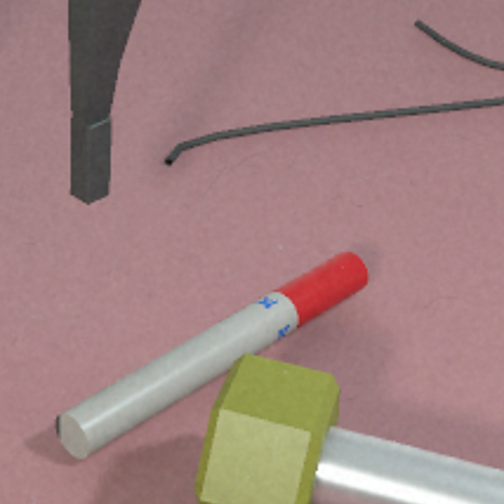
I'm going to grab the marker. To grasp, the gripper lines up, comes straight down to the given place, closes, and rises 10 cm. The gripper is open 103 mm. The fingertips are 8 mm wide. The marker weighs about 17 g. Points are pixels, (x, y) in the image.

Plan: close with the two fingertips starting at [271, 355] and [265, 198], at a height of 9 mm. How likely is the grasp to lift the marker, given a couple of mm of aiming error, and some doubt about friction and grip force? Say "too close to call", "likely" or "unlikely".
too close to call
